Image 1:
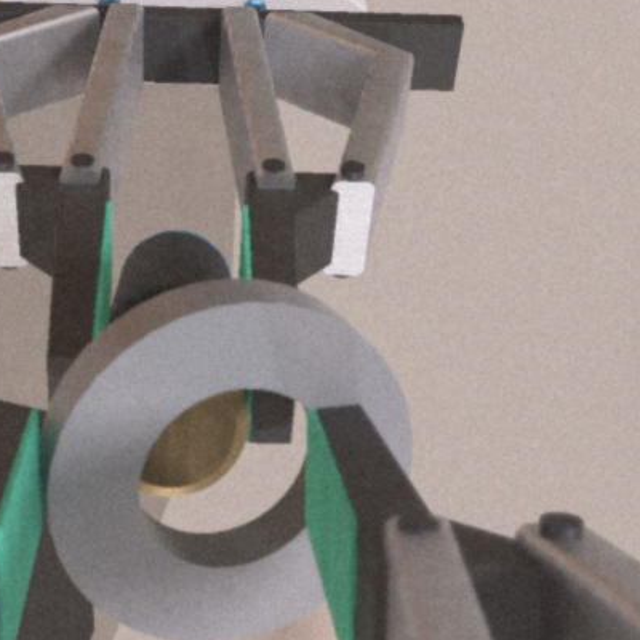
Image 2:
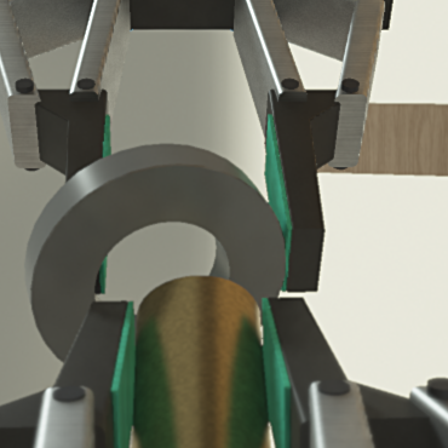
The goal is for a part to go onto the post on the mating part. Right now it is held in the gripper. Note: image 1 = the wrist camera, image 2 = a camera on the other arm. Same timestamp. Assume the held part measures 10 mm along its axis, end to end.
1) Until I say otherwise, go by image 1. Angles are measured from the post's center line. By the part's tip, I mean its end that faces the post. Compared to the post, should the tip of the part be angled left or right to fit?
Right.

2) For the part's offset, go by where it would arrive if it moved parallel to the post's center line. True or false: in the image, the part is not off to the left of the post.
True

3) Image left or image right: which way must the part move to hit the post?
Image left

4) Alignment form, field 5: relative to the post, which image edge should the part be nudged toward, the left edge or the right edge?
Left edge

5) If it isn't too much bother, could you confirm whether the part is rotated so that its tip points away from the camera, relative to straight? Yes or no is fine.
No

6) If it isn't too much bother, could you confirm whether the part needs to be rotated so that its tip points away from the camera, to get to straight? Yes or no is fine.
Yes

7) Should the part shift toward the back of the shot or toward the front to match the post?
Toward the front
